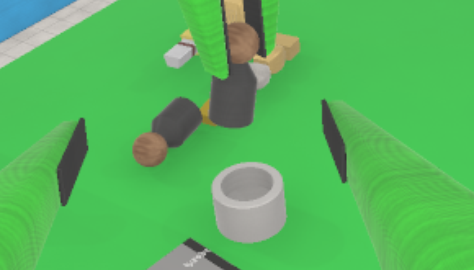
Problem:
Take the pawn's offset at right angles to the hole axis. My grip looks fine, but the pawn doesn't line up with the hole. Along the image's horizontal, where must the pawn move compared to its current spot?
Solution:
To the right of it.
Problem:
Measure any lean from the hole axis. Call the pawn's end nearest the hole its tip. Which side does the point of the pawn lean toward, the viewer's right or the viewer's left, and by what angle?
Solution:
The viewer's left, 12.1°
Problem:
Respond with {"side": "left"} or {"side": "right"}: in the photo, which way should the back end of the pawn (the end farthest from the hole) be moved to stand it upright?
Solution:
{"side": "left"}
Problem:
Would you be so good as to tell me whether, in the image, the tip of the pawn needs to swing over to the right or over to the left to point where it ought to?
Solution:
It needs to swing 12.1° over to the right.
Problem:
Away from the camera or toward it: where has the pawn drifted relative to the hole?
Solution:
Away from it
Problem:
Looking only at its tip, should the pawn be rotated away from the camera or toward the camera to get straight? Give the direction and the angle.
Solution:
Away from the camera, 9.7°
